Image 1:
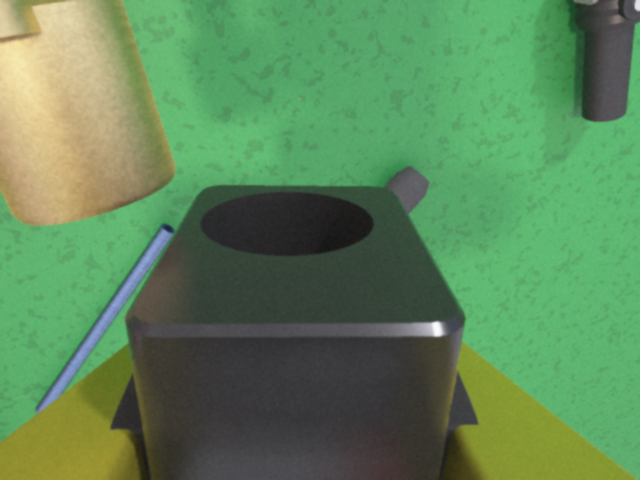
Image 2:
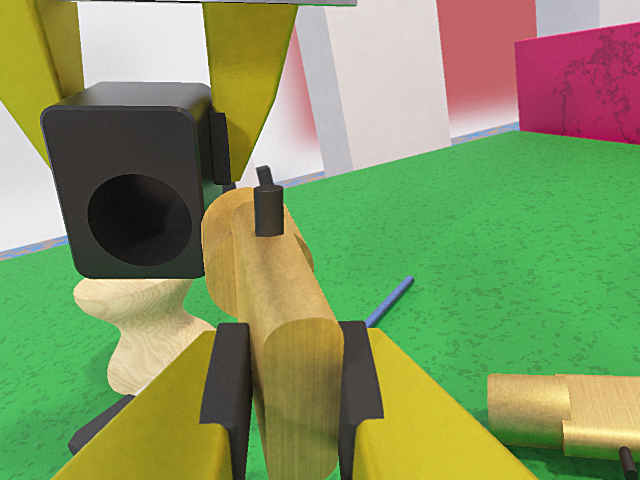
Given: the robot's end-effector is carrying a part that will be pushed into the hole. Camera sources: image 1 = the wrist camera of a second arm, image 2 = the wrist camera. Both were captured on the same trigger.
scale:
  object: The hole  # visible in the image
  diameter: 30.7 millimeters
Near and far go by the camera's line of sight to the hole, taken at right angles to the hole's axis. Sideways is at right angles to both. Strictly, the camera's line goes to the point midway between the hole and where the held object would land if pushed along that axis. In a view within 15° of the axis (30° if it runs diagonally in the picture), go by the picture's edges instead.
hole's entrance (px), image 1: [288, 218]
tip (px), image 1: [100, 193]
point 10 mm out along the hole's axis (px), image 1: [287, 164]
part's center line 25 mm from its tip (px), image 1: [39, 39]
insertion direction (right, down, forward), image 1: [-0.02, 0.91, 0.41]
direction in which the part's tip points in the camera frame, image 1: [0.18, 0.89, 0.42]
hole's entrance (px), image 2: [140, 222]
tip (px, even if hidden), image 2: [246, 228]
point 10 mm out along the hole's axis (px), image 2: [130, 237]
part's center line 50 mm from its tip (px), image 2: [277, 326]
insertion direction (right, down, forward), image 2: [-0.05, -0.46, 0.89]
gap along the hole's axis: 4 mm
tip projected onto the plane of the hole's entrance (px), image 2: [248, 222]
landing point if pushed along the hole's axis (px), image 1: [104, 217]

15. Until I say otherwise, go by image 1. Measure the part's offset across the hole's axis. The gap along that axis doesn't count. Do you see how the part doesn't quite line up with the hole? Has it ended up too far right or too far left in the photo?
It's ended up too far left.

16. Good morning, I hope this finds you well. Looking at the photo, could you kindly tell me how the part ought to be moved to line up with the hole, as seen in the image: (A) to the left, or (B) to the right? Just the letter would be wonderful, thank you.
B

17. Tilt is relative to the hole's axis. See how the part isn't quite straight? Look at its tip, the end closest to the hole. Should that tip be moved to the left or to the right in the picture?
Left

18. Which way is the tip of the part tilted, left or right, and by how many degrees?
Right, 12 degrees

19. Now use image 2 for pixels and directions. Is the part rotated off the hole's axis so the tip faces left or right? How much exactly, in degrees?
left, 10°

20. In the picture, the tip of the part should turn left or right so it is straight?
right
